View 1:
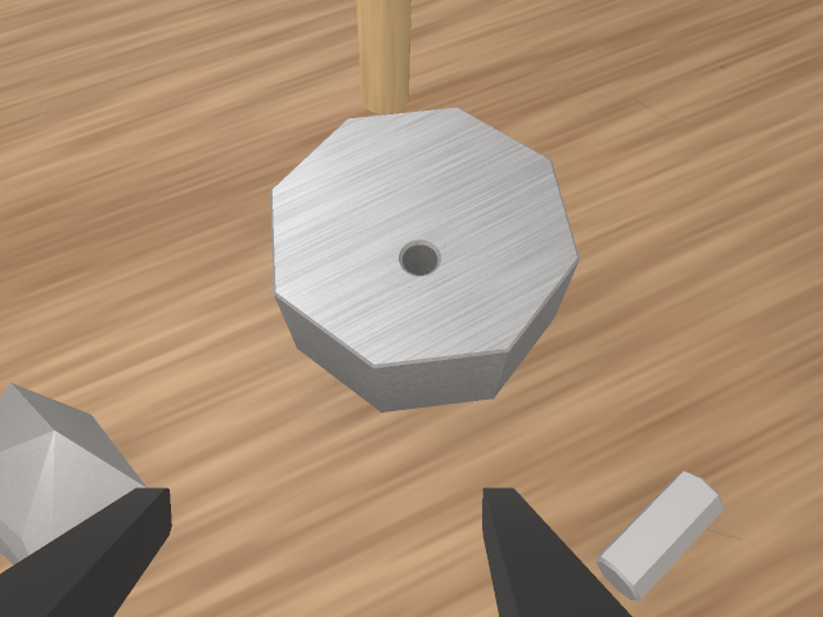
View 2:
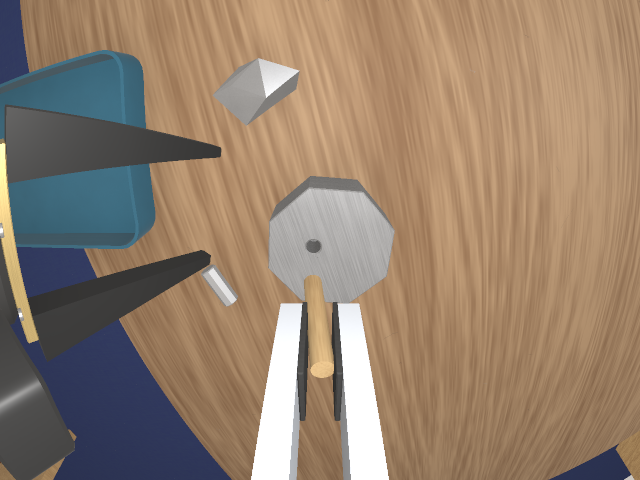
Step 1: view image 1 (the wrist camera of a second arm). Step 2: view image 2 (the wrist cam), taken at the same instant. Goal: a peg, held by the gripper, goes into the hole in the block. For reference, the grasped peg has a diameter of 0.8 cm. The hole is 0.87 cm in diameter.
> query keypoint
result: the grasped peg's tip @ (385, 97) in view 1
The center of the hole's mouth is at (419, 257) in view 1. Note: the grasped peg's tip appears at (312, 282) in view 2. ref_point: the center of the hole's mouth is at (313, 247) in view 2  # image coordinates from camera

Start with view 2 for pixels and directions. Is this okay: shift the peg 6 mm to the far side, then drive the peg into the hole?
Not yet. Swing the peg's rear end 5 deg left and 3 deg to the near side, pivoting on its tip. Then make that move, and slide it straight in.

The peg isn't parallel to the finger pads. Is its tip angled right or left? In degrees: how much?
left, 5 deg
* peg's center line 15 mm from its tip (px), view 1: (384, 16)
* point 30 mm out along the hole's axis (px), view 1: (419, 180)
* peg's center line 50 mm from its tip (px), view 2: (322, 363)
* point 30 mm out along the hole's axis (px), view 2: (312, 270)
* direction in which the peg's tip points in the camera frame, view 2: [-0.08, -0.43, 0.90]
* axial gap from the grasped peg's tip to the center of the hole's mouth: 53 mm
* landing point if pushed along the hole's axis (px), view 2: (314, 237)
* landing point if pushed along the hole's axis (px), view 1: (395, 260)

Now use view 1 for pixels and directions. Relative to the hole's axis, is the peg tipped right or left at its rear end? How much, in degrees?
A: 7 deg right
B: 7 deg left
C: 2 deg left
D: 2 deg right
D

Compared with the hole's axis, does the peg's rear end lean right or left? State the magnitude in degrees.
right, 2 deg
